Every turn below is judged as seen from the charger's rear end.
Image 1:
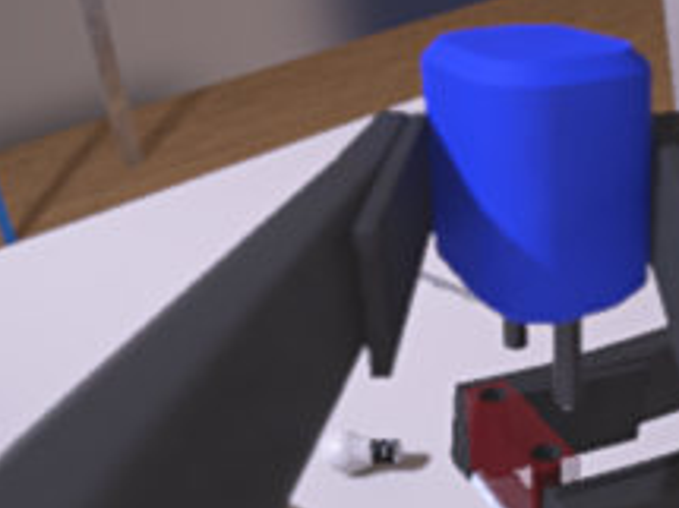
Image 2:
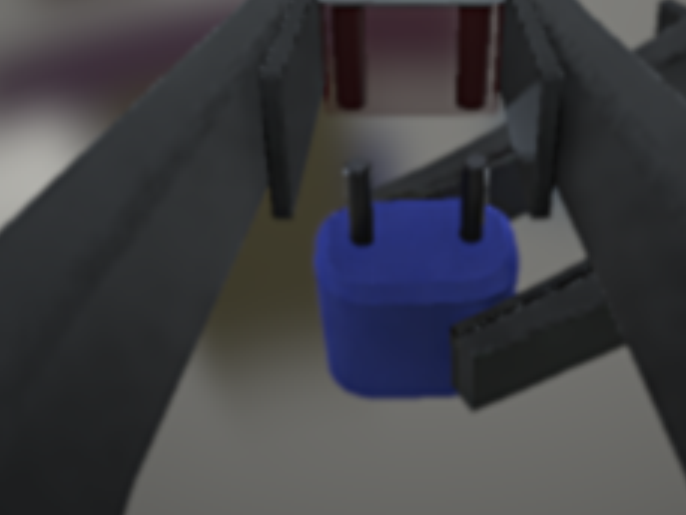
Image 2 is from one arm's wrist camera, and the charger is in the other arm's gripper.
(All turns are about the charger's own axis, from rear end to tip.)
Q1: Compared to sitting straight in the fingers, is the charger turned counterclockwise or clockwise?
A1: Counterclockwise
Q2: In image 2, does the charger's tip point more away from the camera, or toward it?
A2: Toward
